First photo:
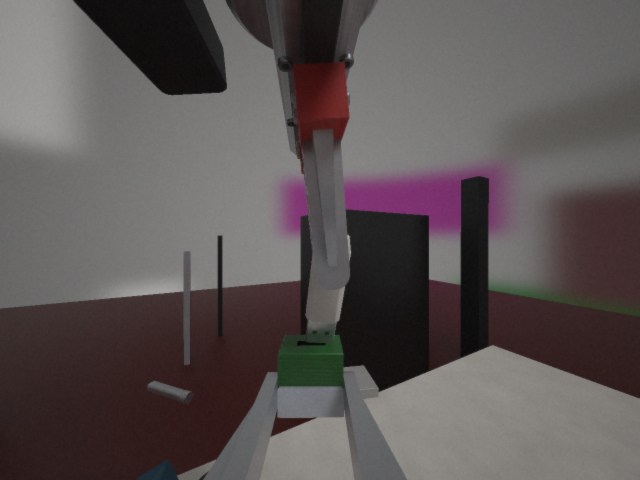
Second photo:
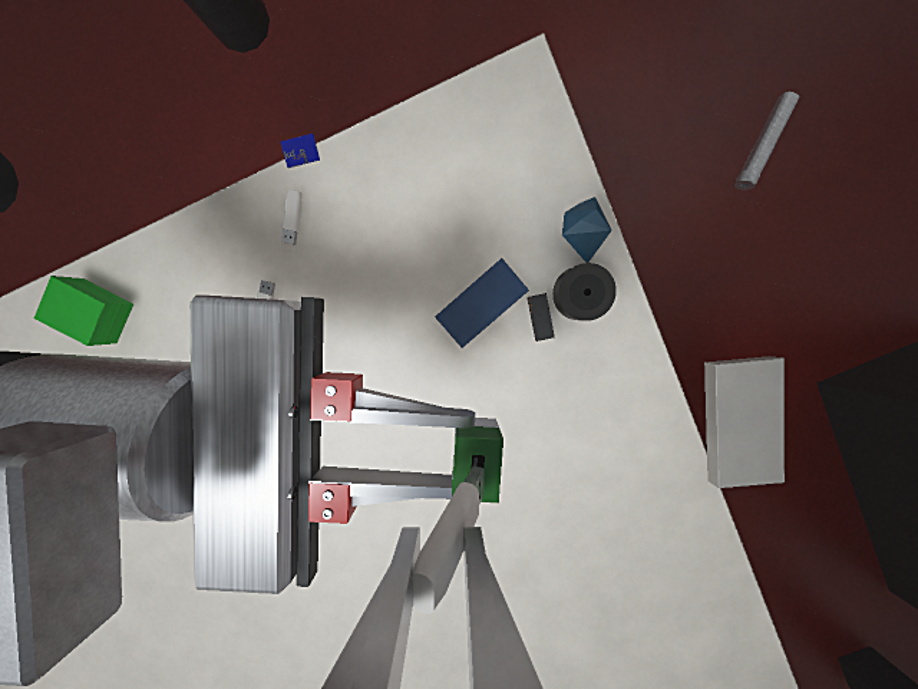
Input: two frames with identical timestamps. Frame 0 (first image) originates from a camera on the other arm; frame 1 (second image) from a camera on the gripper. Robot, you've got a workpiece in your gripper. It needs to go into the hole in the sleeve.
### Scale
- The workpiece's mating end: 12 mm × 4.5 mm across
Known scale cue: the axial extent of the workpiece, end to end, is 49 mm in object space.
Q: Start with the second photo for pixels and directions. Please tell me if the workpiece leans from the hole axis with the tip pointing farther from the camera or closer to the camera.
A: closer
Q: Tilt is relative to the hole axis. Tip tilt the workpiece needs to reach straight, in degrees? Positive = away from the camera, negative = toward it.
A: +3°
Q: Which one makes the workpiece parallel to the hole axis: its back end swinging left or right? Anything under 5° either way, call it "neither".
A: right
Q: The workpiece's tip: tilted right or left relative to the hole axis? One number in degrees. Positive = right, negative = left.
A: 21
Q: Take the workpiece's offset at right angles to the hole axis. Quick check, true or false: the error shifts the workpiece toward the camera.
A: False
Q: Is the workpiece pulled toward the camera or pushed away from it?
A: pushed
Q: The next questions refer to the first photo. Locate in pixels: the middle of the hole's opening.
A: [311, 343]
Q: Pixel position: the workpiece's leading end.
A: [319, 339]
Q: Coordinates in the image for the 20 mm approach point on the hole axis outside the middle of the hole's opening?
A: [311, 297]
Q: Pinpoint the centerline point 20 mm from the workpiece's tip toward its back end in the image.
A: [324, 300]
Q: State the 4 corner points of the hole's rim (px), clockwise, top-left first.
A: [297, 340], [325, 340], [325, 345], [296, 345]
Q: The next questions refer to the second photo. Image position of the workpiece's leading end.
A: [478, 480]
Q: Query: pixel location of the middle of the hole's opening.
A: [477, 470]
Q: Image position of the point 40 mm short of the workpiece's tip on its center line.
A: [436, 564]
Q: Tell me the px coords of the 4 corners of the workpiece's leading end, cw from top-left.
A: [472, 465], [483, 467], [483, 495], [472, 493]
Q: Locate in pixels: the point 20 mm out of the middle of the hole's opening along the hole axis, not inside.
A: [481, 499]
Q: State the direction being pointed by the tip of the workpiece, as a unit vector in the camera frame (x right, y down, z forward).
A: [0.34, -0.19, 0.92]
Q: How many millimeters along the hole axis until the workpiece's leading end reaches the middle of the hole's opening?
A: 1.4 mm
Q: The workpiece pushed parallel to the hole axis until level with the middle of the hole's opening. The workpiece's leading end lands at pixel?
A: [478, 478]
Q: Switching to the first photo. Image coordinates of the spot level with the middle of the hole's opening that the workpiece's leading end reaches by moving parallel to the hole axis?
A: [319, 342]
